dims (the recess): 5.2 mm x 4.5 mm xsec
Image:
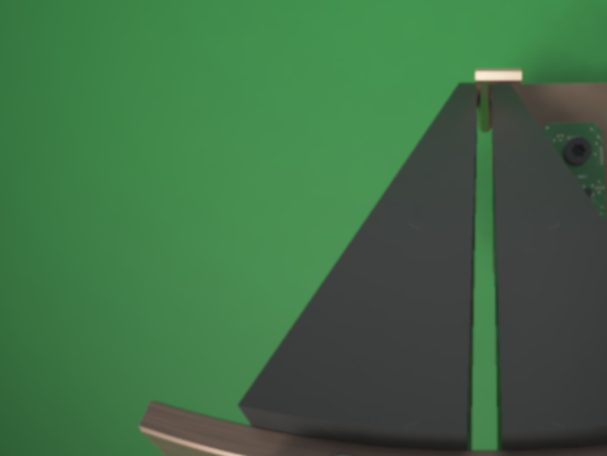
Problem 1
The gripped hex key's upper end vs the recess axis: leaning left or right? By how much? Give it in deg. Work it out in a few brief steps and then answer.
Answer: Lower end at [485, 127]
30 mm back along its center line: [483, 78]
If it were straight, that would be at [485, 102]
The difference has a component of 1.5 px left
At about 3.4 px/mm, that's 1.5 / 3.4 = 0.4 mm
Its upper end leans asin(0.4 / 30) = 1° that way, so its lower end points right
Answer: 1° left

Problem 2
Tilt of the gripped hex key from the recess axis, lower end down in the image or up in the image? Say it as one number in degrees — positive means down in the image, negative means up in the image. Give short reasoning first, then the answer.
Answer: Lower end at [485, 127]
30 mm back along its center line: [483, 78]
If it were straight, that would be at [485, 102]
The difference has a component of 25.3 px up in the image
At about 3.24 px/mm, that's 25.3 / 3.24 = 7.8 mm
Its upper end leans asin(7.8 / 30) = 15° that way, so its lower end points down in the image
Answer: +15

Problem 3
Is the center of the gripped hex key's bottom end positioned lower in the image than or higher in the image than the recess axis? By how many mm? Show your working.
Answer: Lower end at [485, 127], recess at [578, 150]
Gap along the axis ≈ 10.8 mm
Pushed straight in, it lands at [485, 134]
Its miss has a component of 16.7 px up in the image
Scale that way ≈ 2.68 px/mm
Offset = 16.7 / 2.68 = 6.2 mm
Answer: 6.2 mm higher

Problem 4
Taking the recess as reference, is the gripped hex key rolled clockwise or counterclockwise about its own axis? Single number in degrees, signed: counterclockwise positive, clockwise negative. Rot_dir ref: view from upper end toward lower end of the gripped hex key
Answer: 0

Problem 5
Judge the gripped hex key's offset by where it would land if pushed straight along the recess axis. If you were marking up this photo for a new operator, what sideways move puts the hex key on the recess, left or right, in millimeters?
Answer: Right, 34.0 mm

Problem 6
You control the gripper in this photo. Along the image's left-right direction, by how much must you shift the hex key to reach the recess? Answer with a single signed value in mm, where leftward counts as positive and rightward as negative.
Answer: -34.0 mm

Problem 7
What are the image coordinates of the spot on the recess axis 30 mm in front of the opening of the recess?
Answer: [594, 130]
